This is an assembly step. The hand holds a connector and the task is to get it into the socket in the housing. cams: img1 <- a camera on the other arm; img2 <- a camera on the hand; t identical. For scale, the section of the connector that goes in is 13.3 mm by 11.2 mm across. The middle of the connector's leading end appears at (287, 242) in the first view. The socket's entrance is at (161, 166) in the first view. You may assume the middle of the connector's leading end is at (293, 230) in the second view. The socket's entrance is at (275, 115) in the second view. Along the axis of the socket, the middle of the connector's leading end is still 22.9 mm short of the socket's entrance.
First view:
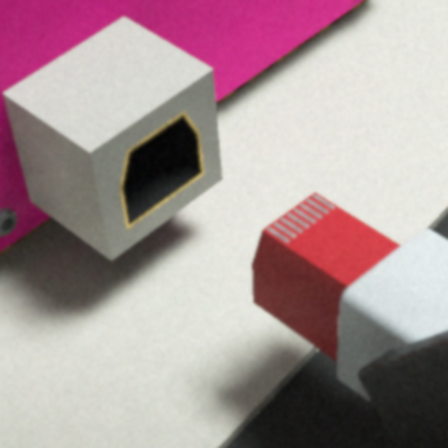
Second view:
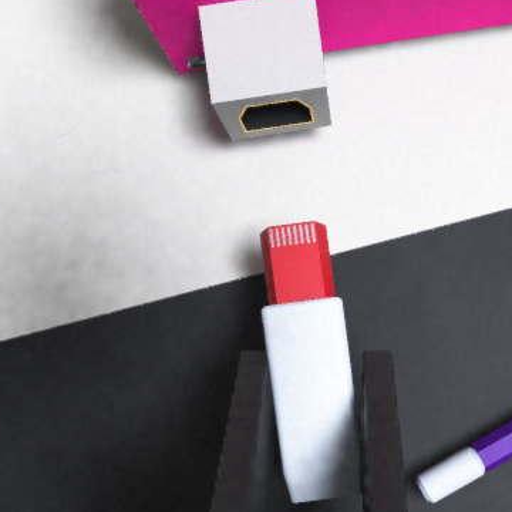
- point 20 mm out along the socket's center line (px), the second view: (289, 216)
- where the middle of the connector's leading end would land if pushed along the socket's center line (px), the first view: (163, 161)
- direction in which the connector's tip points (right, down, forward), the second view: [-0.13, -0.99, -0.04]
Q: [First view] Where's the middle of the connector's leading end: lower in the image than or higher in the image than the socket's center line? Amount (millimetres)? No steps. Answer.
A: higher, 1 mm
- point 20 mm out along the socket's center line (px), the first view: (268, 237)
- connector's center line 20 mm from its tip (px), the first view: (411, 324)
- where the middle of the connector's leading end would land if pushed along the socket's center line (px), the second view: (277, 113)
